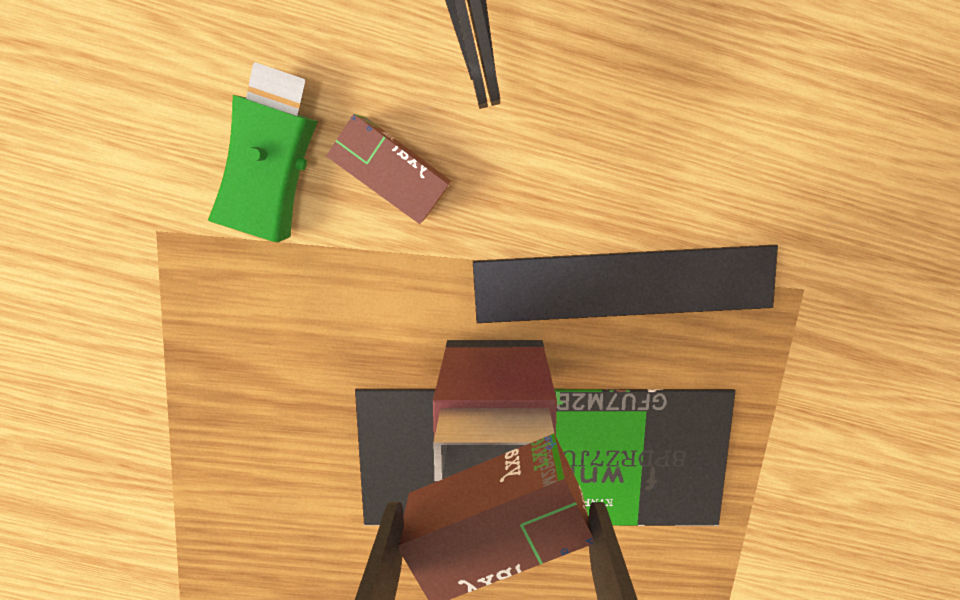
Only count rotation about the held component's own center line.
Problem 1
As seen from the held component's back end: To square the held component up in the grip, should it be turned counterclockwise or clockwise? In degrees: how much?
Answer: 25° clockwise

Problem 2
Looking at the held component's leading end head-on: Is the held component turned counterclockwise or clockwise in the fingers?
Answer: clockwise

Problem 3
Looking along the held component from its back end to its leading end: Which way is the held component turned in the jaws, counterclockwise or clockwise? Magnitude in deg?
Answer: 25° counterclockwise

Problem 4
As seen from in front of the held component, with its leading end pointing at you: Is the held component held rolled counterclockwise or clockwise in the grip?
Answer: clockwise
